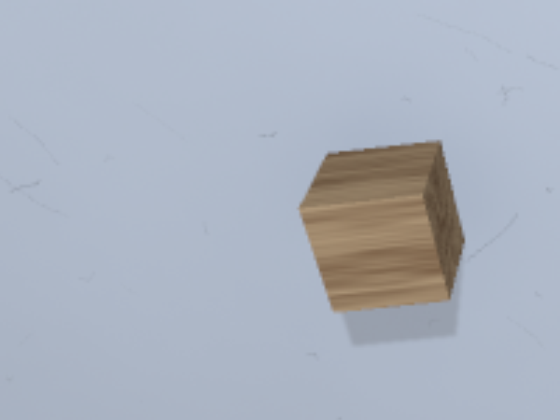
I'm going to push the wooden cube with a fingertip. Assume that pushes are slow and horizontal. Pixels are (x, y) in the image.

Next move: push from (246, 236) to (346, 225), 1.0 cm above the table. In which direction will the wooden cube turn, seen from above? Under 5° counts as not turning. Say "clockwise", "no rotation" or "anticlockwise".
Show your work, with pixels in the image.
In the image, it goes mostly right.
The center of mass is at (387, 225). Projected to the push's height, it's at (389, 221).
The push's line passes through the center of mass.
Pushing right, through the center of mass, slides it with almost no turn.
Answer: no rotation
